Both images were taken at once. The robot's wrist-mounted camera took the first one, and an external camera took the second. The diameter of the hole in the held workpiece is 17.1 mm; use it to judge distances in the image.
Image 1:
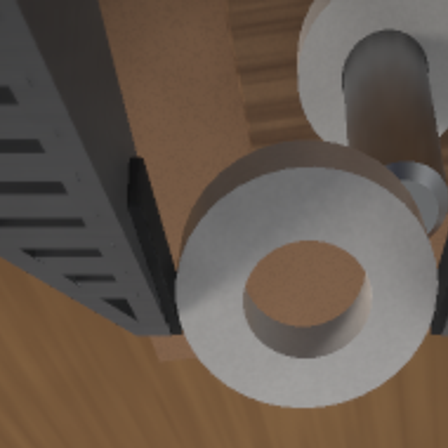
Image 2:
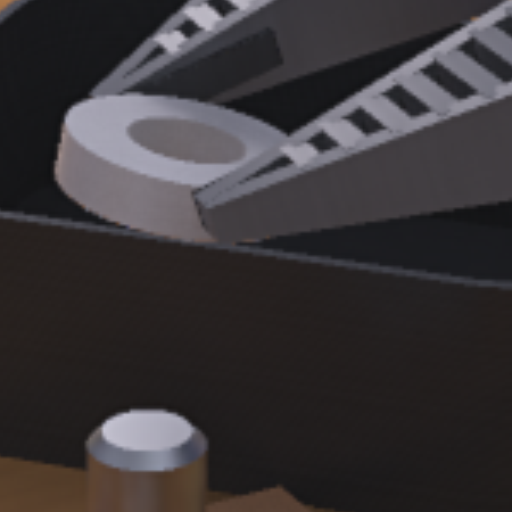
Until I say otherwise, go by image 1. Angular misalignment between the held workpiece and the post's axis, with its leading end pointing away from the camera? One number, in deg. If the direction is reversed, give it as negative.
9
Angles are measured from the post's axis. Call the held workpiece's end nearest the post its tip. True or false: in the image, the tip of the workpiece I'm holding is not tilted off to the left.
False
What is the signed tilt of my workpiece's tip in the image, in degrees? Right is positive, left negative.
-4°
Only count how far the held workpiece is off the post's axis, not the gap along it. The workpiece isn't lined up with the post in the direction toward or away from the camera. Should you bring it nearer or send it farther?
Farther
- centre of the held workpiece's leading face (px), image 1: (304, 272)
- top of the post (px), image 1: (401, 215)
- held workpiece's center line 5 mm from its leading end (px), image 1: (306, 291)
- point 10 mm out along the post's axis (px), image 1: (405, 254)
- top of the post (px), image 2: (147, 430)
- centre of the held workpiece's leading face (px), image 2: (176, 193)
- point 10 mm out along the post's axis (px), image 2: (148, 362)
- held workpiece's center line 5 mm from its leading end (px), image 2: (183, 160)
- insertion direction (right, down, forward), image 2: [-0.03, 0.97, 0.25]
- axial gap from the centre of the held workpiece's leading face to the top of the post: 26.9 mm
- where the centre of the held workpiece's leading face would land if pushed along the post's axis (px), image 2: (173, 370)
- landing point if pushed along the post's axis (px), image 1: (302, 158)
